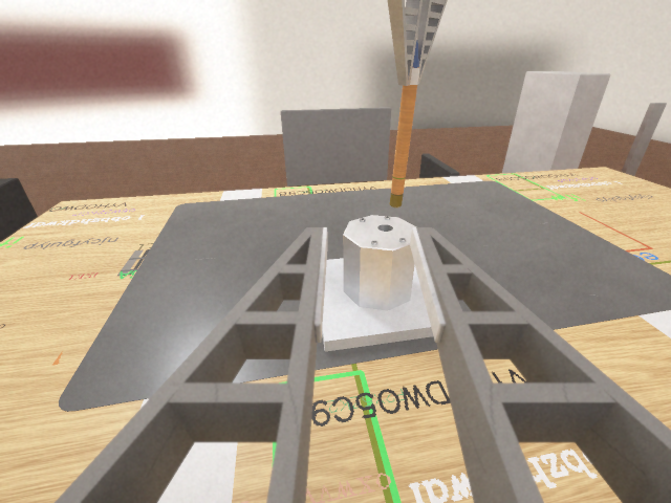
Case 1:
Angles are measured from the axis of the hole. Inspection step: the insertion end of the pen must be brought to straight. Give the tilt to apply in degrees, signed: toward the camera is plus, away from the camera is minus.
2°
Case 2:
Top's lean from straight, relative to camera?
2° toward the camera.
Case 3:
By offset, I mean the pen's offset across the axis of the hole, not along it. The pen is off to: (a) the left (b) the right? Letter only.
b
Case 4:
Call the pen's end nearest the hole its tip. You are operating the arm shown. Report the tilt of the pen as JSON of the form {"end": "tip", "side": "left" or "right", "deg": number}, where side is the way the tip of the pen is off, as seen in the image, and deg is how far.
{"end": "tip", "side": "left", "deg": 2}
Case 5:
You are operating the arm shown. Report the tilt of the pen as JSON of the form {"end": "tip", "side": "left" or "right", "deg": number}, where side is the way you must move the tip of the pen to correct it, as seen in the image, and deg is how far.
{"end": "tip", "side": "right", "deg": 2}
